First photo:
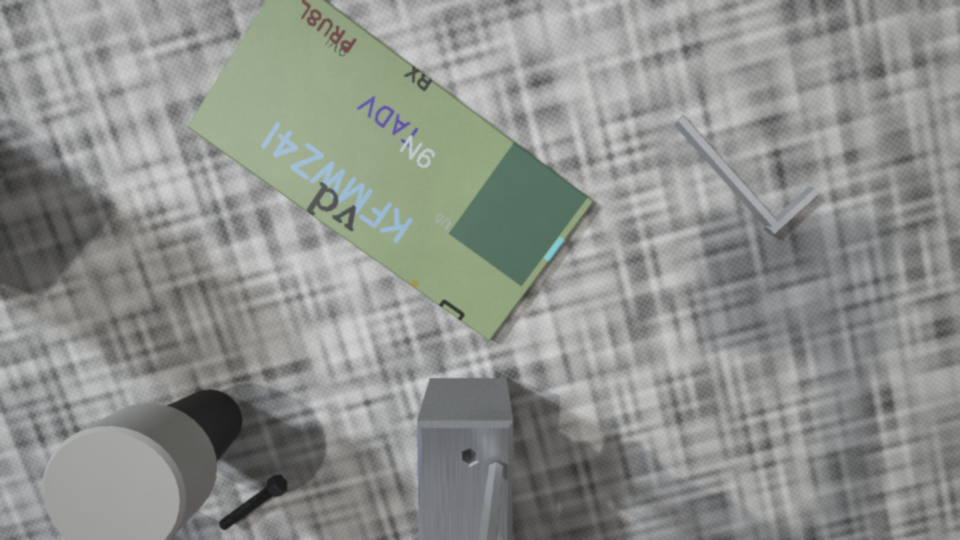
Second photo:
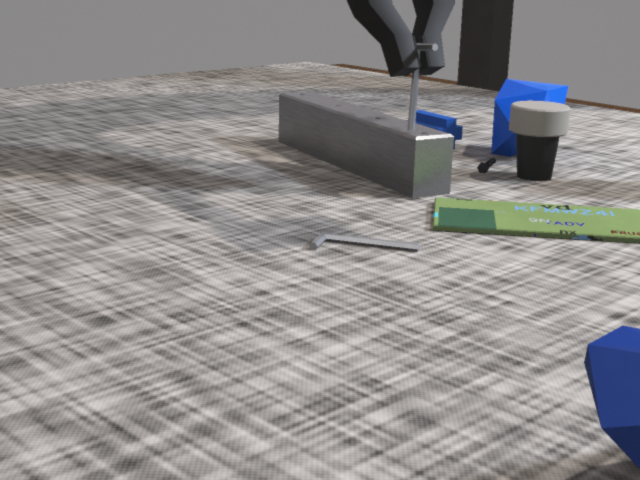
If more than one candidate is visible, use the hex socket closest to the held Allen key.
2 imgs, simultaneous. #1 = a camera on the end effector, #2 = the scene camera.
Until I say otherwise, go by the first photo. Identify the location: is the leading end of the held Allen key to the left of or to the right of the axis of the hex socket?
Right
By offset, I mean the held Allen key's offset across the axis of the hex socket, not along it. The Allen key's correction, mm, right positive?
-7.0 mm
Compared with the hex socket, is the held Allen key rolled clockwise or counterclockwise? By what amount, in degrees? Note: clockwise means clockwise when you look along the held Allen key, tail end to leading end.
0 degrees
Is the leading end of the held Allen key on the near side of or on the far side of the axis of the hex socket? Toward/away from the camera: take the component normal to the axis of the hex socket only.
Far side
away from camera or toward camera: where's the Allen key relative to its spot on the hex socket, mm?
away from camera, 2.5 mm
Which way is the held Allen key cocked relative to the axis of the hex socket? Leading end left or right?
Right
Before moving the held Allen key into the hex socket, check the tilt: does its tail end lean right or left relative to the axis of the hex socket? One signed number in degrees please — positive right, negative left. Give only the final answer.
-6
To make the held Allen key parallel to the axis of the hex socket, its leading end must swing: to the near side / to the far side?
Far side
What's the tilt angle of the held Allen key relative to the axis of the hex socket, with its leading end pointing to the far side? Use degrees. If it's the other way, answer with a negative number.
-6
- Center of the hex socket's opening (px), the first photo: (469, 457)
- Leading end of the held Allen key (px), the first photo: (496, 468)
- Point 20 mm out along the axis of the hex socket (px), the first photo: (467, 502)
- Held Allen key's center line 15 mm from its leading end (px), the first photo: (491, 508)
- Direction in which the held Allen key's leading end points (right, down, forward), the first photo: [0.11, -0.22, 0.97]
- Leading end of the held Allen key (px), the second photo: (410, 130)
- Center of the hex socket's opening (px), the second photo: (423, 132)
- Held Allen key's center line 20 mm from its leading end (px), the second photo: (414, 94)
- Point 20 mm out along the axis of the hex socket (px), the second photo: (425, 97)
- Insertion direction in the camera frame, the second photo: [-0.03, 0.96, 0.29]
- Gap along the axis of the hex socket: 1.3 mm
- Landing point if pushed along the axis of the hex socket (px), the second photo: (410, 132)
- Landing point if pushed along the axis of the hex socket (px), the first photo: (495, 465)
